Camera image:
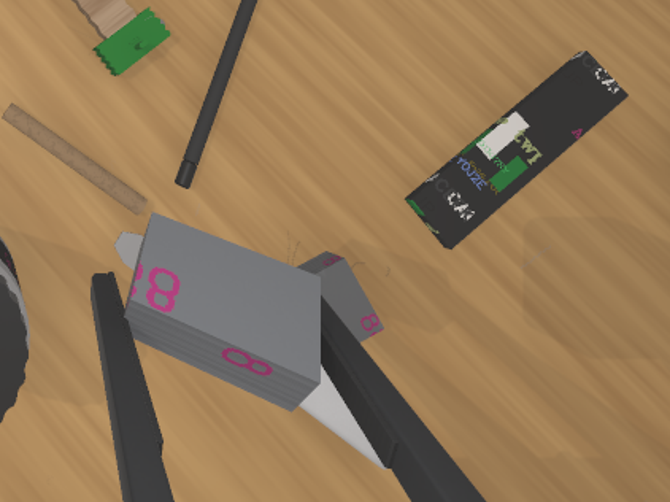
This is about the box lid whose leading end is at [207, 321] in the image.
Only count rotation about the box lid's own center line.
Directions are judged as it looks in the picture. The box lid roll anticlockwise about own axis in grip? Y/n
No

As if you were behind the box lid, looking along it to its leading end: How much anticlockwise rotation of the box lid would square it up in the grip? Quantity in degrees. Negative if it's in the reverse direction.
25
